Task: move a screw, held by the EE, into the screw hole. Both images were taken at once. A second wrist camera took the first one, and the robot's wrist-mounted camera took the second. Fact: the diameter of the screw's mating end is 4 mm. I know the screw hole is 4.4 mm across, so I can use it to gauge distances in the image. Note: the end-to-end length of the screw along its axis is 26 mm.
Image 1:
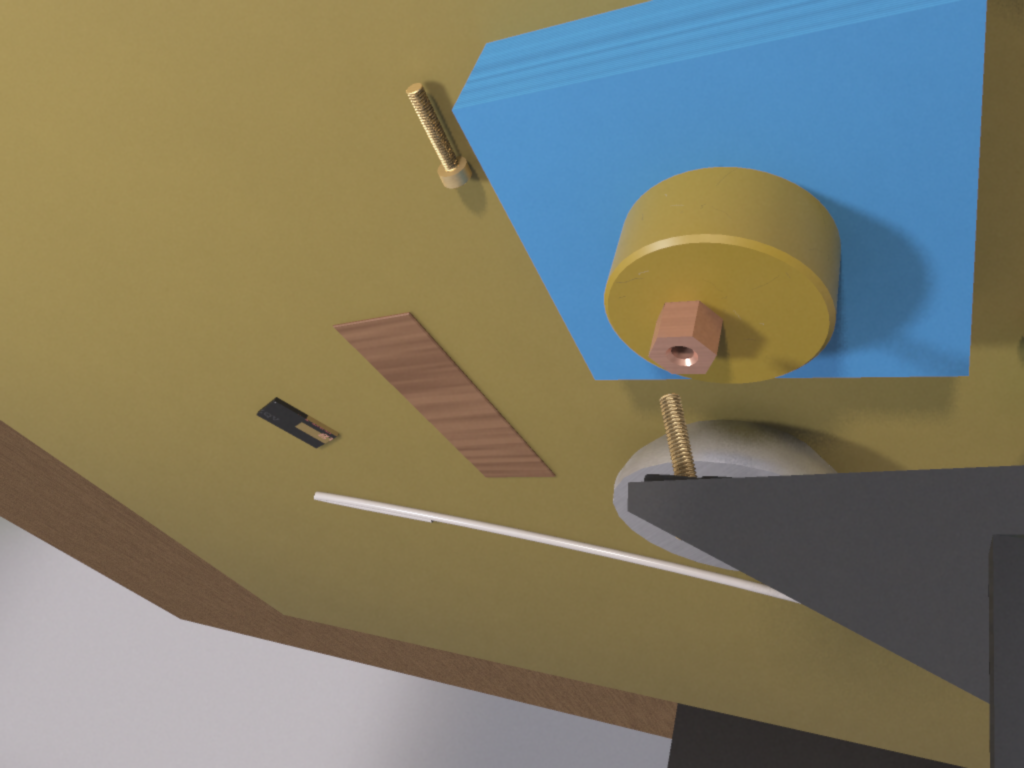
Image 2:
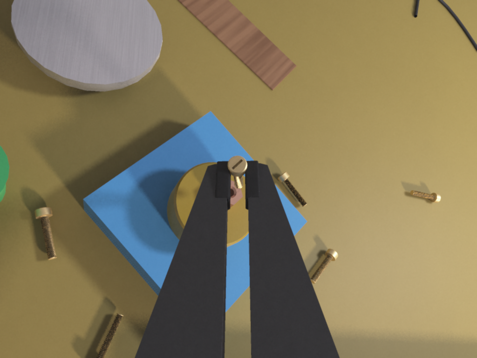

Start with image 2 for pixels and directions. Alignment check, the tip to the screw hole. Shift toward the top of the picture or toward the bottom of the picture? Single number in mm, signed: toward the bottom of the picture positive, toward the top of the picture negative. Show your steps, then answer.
Tip at x=238, y=184, screw hole at x=230, y=191
Gap along the axis ≈ 9.8 mm
Pushed straight in, it lands at x=231, y=191
Its miss has a component of 0.8 px toward the top of the picture
Scale that way ≈ 1.98 px/mm
Offset = 0.8 / 1.98 = 0.4 mm
Answer: 0.4

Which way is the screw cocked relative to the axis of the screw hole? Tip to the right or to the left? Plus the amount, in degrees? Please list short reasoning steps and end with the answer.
Tip at x=238, y=184
20 mm back along its center line: x=237, y=169
If it were straight, that would be at x=256, y=169
The difference has a component of 17.5 px to the left
At about 2.31 px/mm, that's 17.5 / 2.31 = 7.6 mm
Its rear end leans asin(7.6 / 20) = 22° that way, so its tip points to the right
Answer: 22° right

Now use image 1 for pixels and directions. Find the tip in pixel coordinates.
x=669, y=397

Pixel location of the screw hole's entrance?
x=681, y=356

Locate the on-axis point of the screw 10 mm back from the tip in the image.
x=680, y=448

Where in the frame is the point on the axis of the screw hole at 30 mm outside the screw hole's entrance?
x=653, y=495

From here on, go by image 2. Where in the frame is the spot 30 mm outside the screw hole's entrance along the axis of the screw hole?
x=255, y=170

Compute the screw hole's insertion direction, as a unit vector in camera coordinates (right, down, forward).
[-0.36, 0.32, 0.88]

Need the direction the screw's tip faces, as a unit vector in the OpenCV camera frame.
[0.03, 0.33, 0.94]

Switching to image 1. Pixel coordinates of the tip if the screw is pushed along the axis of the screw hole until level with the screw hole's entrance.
x=678, y=356

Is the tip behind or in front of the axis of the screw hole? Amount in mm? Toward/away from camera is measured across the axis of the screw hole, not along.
0.2 mm behind
